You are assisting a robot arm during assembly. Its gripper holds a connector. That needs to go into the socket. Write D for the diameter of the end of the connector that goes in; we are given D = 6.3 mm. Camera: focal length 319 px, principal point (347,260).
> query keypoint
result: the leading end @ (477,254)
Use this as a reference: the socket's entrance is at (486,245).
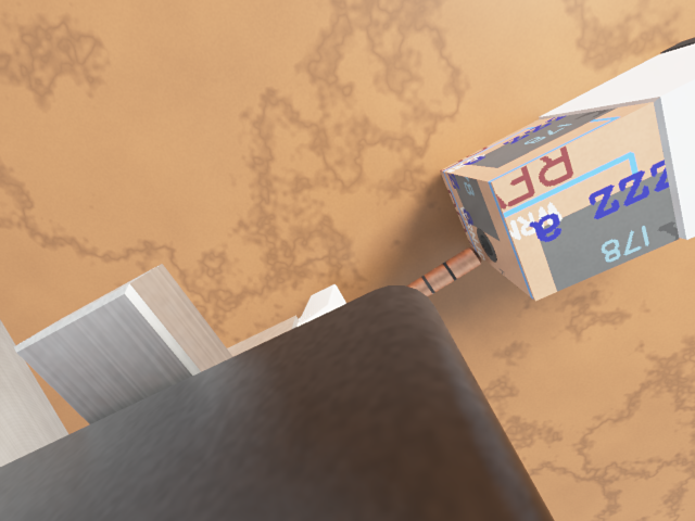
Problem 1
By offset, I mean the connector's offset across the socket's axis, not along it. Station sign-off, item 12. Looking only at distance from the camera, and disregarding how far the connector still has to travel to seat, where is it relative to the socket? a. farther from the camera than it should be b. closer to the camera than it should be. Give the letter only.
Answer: a
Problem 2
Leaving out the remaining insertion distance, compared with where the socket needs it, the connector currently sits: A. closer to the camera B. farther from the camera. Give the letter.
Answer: B
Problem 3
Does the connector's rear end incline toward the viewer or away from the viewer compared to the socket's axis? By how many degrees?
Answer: Away, 4.0 deg
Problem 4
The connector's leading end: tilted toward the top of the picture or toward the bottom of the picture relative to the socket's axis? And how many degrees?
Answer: Up, 7.0 deg
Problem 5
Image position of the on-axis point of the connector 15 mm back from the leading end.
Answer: (433,280)
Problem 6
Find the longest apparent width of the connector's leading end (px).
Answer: 15 px
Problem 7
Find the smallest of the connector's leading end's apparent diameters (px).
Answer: 2 px
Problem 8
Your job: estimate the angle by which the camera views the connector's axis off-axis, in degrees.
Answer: 82.5 deg
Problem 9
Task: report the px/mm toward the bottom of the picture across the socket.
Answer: 3.6
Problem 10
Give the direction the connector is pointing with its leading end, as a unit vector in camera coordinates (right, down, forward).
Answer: [0.81, -0.55, -0.20]
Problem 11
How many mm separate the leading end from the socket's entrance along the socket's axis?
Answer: 2.4 mm
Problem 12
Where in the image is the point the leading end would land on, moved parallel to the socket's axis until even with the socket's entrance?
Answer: (484,250)
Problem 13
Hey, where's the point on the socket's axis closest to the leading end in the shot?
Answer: (478,248)
